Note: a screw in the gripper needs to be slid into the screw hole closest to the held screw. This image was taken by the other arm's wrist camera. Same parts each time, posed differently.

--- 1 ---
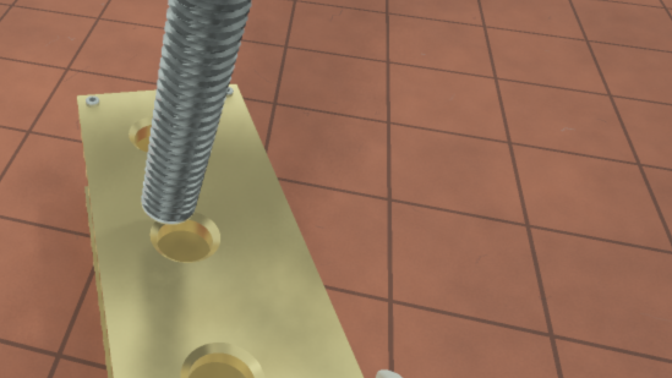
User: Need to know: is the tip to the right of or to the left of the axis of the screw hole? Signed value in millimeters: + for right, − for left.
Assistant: -6

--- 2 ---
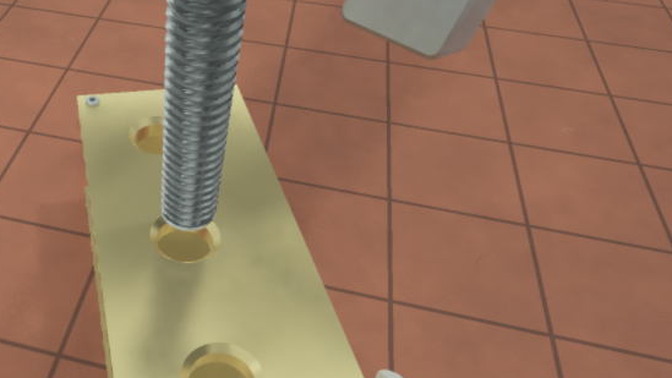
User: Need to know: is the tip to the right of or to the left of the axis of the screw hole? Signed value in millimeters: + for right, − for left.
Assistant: 0

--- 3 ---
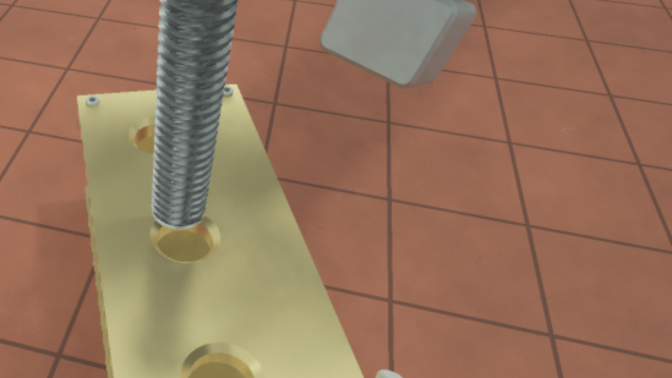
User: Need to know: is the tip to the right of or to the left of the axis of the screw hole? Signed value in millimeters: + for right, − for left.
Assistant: -3

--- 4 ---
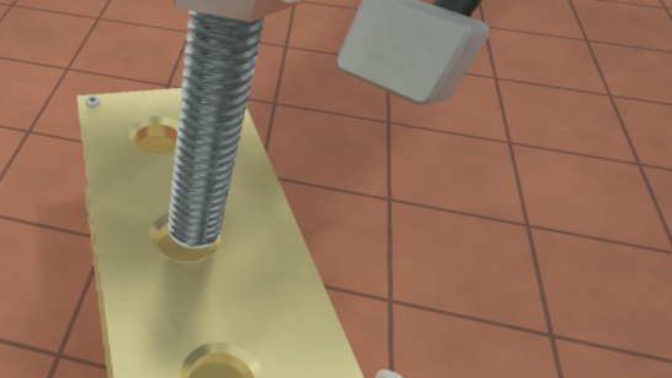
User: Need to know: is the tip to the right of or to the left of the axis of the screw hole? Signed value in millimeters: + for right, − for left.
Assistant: 2

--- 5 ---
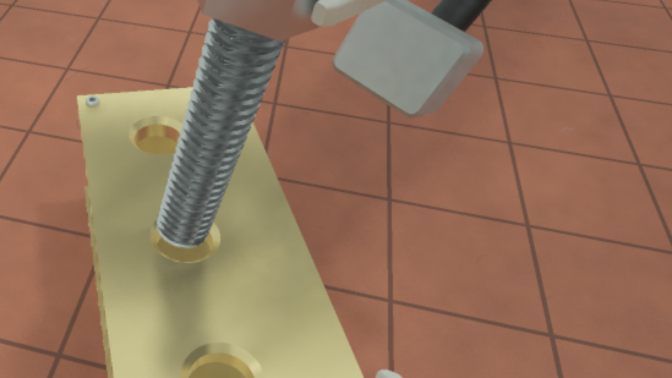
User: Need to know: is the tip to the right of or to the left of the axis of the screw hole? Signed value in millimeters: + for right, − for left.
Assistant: -1

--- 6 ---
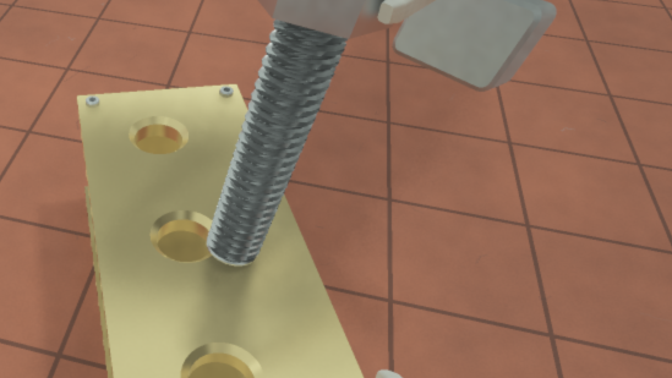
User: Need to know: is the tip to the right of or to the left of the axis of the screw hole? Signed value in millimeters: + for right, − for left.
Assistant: 14

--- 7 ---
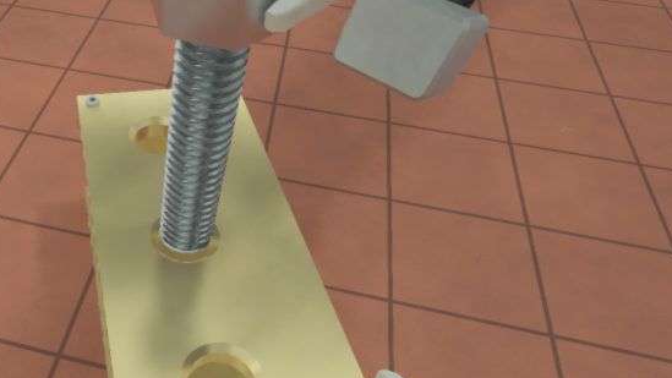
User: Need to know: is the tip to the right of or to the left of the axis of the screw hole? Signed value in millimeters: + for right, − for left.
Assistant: 0

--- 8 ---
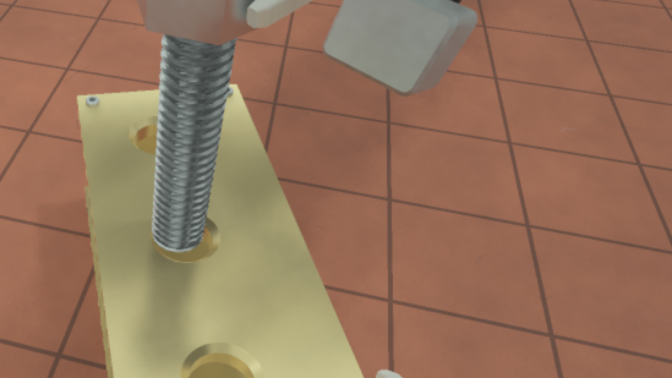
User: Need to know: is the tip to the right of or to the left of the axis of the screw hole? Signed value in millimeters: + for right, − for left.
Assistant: -2
